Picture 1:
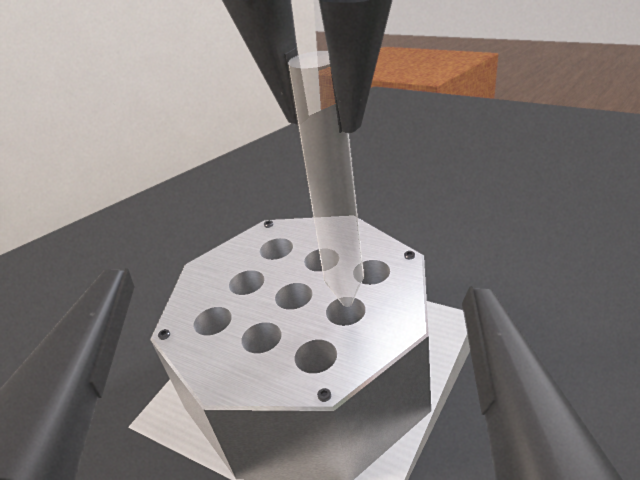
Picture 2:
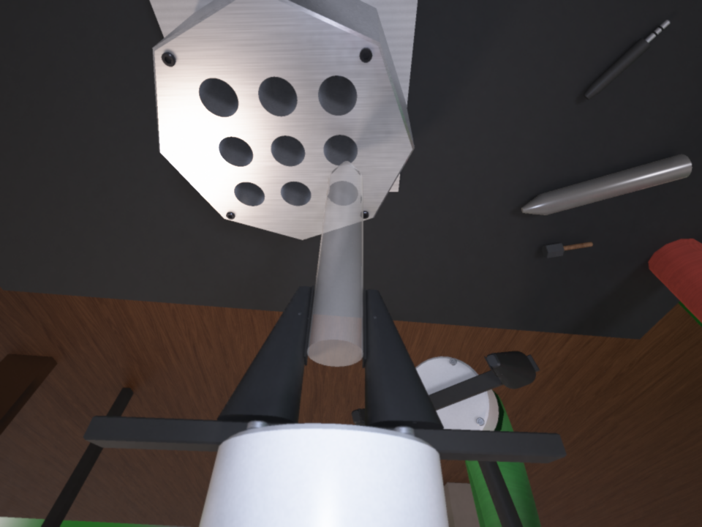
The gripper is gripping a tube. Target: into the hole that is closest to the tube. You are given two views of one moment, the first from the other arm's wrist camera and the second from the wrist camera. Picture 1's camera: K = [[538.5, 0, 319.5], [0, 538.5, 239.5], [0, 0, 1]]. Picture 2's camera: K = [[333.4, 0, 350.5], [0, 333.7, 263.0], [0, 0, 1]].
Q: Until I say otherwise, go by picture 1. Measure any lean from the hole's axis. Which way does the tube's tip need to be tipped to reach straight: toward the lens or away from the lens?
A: Away from the lens, by 2°.
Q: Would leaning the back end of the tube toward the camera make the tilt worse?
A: No
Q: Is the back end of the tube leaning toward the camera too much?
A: No
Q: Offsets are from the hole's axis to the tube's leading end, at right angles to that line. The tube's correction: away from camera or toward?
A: Away from the camera.
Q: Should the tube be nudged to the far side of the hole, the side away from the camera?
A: Yes
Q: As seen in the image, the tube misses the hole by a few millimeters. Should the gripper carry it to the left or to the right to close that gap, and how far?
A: To the left, 1.4 mm
